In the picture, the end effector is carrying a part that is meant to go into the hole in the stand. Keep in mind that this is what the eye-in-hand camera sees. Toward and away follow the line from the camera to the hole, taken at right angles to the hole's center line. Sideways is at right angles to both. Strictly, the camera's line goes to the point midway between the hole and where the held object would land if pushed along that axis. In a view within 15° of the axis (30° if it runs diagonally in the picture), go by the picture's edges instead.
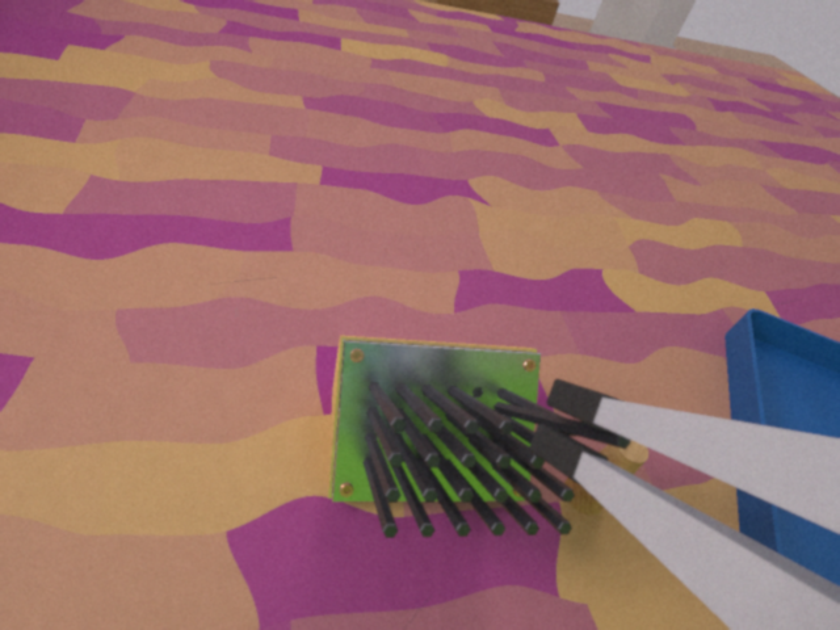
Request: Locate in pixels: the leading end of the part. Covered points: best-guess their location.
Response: [498, 407]
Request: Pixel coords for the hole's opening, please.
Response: [477, 392]
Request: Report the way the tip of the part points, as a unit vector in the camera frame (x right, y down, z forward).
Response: [-0.33, 0.05, 0.94]
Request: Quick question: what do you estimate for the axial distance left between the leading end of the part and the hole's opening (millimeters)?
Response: 24.4
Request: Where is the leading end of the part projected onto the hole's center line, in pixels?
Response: [498, 404]
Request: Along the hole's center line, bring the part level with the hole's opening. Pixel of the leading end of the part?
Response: [478, 395]
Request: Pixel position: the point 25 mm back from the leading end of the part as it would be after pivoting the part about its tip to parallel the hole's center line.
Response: [525, 423]
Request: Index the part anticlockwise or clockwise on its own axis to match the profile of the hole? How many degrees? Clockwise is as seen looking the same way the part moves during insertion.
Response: Can't tell exactly from this view: somewhere between 8° anticlockwise and 37° anticlockwise. I'd look again from closer, or from another side.
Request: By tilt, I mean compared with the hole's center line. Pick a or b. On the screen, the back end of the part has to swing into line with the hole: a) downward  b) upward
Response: a
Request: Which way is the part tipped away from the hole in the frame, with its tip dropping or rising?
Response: dropping
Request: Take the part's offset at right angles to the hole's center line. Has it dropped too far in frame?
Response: Yes
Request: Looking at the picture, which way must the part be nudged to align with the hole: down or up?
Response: Up
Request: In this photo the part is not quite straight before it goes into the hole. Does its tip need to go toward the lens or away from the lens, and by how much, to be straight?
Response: Away from the lens, 4°
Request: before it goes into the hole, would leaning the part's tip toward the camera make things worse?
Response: yes
